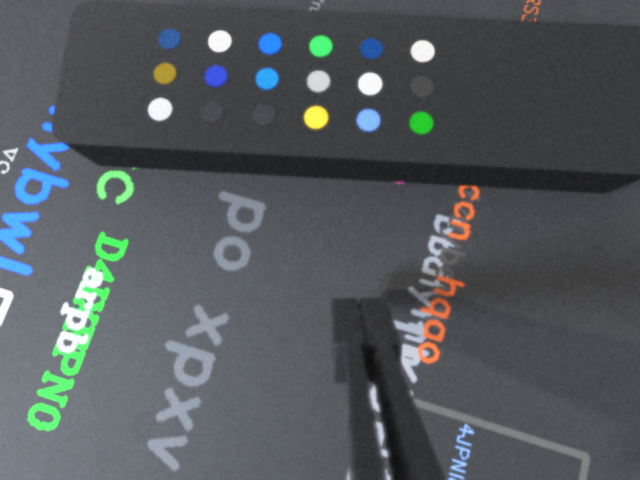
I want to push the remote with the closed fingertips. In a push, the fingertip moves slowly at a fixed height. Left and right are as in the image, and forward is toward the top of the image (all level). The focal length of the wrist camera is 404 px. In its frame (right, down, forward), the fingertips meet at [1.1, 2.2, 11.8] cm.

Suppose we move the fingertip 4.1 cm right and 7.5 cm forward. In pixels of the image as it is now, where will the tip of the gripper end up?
[482, 77]

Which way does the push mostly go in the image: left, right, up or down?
up

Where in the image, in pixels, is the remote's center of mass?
[354, 99]

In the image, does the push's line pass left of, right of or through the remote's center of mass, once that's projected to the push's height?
Right of it

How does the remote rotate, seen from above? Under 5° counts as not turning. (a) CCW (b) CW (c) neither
a

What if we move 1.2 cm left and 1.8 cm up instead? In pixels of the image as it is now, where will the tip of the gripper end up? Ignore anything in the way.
[317, 315]

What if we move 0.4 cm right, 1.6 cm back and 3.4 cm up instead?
[393, 396]
